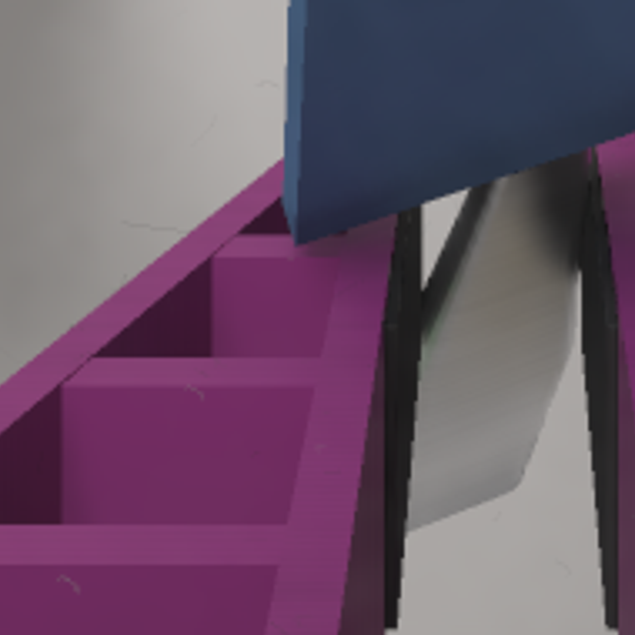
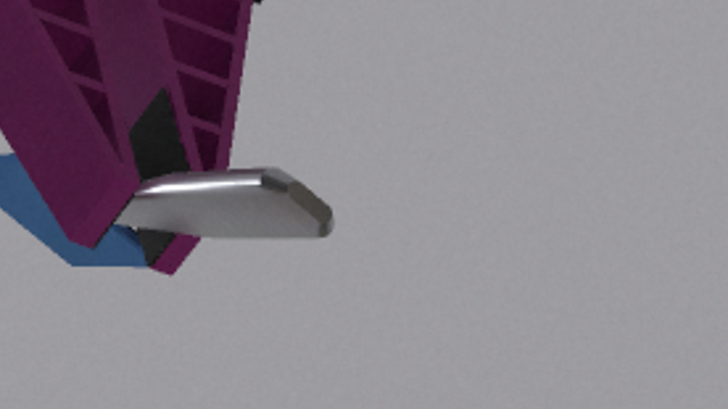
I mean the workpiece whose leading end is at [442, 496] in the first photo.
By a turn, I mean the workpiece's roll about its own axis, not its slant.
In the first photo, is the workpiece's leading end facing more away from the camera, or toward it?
Away

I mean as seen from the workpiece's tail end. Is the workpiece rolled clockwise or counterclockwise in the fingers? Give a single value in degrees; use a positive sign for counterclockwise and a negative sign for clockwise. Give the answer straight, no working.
+20.4

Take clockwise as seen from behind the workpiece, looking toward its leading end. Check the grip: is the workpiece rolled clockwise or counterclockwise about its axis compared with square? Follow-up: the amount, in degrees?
Counterclockwise, 20.4 degrees
